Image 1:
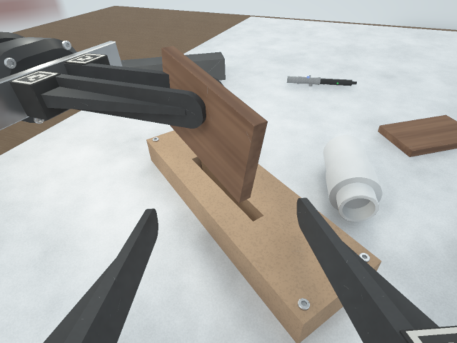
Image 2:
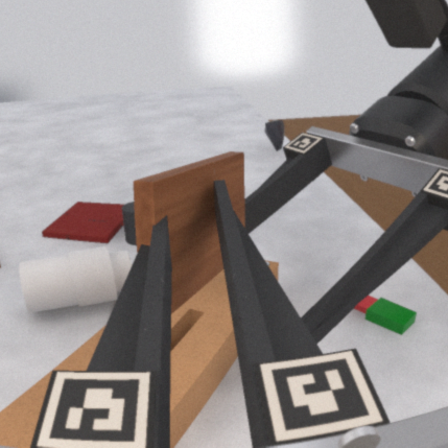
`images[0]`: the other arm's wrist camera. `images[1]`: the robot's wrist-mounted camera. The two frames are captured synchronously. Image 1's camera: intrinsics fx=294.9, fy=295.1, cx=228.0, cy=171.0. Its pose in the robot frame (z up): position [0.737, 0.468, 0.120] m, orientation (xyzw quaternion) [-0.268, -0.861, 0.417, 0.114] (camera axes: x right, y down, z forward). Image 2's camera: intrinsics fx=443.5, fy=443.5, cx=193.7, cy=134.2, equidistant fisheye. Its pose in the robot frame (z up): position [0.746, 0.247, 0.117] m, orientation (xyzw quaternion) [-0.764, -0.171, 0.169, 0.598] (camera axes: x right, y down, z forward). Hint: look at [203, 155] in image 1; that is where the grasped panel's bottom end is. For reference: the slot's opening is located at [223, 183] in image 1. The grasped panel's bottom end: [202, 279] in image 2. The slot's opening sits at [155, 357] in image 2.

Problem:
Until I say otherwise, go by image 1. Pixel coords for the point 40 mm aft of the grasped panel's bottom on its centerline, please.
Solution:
[207, 79]

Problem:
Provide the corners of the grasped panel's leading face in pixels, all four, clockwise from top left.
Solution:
[165, 121], [175, 118], [250, 197], [239, 203]

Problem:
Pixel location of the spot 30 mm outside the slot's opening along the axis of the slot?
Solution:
[221, 142]

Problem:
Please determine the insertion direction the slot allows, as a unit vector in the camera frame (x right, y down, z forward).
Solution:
[0.03, 0.78, 0.63]

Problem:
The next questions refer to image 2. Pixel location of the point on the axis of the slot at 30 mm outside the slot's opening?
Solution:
[147, 293]

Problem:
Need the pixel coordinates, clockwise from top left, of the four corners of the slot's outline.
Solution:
[189, 308], [204, 312], [109, 418], [92, 410]

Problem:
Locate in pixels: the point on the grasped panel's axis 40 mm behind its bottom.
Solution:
[199, 163]

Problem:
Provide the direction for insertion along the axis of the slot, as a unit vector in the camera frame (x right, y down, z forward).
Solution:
[0.05, 0.97, 0.23]

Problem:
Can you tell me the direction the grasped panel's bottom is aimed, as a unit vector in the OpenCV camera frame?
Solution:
[0.03, 1.00, 0.07]

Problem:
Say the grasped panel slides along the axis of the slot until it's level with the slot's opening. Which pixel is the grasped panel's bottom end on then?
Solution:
[206, 354]

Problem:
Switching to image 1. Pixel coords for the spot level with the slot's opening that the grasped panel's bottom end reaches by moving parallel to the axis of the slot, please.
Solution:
[207, 204]

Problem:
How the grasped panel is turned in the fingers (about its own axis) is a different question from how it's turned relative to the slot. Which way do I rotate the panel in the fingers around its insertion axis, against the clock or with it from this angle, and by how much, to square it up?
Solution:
Against the clock, 27°

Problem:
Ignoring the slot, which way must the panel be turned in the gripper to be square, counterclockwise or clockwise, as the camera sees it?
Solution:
It must be turned counterclockwise in the gripper.

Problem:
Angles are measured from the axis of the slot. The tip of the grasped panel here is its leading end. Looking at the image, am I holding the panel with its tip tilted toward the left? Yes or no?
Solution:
Yes

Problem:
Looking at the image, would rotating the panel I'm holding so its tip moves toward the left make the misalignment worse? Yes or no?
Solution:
Yes

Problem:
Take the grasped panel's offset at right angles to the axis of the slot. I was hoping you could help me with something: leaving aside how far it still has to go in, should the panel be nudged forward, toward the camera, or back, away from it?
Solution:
back

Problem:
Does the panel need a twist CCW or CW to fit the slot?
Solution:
It needs a 2° twist CW.

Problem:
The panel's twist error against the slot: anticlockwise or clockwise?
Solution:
The twist error is anticlockwise.

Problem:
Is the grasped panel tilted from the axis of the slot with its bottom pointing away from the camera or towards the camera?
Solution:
Away

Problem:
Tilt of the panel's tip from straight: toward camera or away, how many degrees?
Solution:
Away, 6°
